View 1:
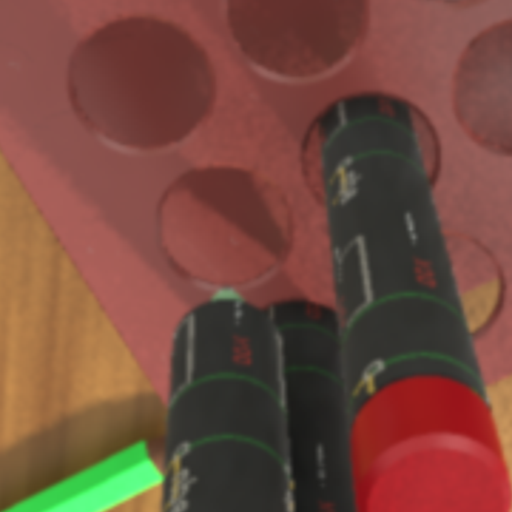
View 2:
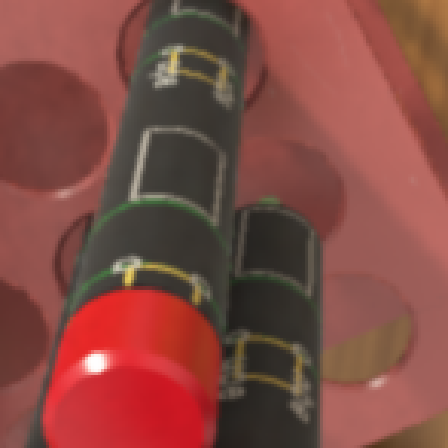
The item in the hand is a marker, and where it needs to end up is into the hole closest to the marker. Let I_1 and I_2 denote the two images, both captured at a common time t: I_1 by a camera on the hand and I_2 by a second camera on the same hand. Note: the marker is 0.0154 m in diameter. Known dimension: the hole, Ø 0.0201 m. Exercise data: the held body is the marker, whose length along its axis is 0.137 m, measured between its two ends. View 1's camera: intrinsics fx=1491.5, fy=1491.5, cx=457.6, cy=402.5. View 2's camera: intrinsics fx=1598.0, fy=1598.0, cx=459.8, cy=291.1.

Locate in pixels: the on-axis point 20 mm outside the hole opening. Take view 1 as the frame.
(221, 281)
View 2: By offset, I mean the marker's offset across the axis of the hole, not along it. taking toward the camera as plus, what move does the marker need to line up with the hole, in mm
-5.5 mm
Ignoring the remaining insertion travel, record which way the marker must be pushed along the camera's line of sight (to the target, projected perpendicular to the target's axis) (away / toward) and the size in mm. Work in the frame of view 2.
Away, 5.5 mm
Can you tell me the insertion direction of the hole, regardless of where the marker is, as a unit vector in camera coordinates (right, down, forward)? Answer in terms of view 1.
[-0.11, -0.48, 0.87]
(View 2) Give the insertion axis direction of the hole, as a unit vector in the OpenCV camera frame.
[-0.09, -0.46, 0.88]
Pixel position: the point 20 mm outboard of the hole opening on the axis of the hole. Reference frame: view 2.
(273, 261)
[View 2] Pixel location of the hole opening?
(274, 202)
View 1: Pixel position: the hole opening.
(224, 228)
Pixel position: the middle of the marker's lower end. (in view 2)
(270, 199)
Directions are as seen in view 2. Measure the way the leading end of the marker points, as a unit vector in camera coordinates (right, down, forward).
[-0.07, -0.45, 0.89]
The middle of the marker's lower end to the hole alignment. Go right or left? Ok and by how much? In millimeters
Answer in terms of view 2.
0.6 mm right
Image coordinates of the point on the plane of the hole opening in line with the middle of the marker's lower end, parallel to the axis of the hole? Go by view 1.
(228, 261)
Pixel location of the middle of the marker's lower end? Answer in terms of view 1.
(226, 290)
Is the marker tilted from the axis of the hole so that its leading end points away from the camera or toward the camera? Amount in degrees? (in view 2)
1° away
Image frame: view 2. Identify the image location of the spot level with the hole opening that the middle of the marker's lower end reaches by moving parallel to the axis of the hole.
(272, 169)
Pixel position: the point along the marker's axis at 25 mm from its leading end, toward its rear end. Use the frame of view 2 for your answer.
(264, 276)
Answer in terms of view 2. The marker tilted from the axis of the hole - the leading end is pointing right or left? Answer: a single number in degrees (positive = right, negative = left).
1
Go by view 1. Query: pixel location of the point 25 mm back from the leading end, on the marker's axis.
(227, 368)
